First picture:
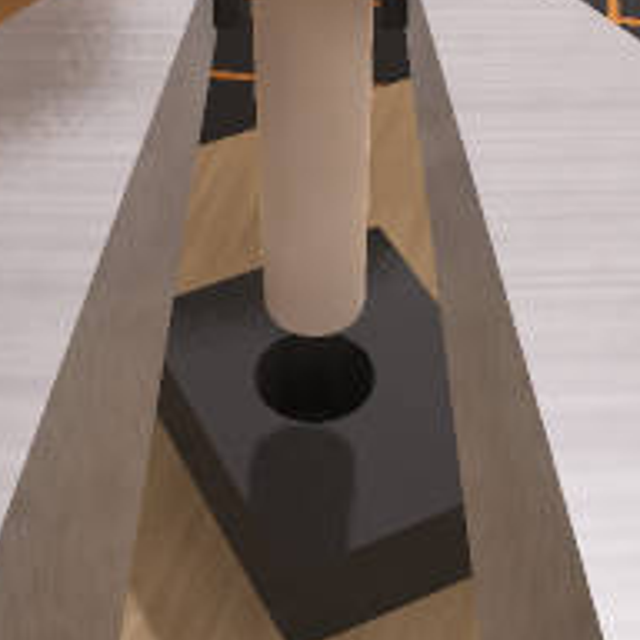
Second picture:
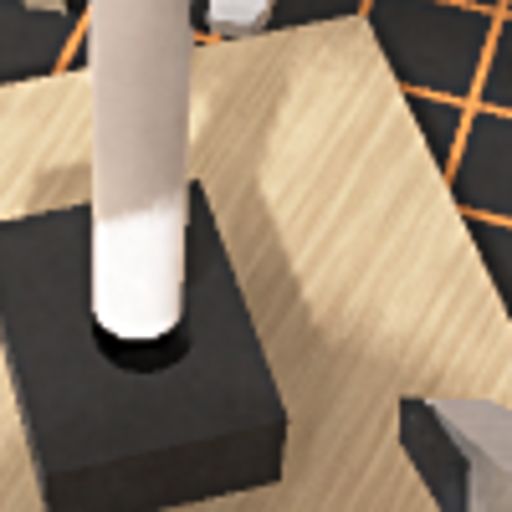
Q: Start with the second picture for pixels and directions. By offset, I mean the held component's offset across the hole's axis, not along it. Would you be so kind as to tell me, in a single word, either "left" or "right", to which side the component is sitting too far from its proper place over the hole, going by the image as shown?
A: left
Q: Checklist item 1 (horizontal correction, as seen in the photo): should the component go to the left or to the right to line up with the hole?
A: Right
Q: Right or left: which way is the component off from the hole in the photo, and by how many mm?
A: Left, 0.7 mm
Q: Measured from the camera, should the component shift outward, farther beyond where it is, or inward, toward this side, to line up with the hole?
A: Outward
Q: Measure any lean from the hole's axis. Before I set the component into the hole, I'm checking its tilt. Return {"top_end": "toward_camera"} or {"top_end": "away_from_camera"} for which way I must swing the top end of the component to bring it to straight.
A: {"top_end": "toward_camera"}
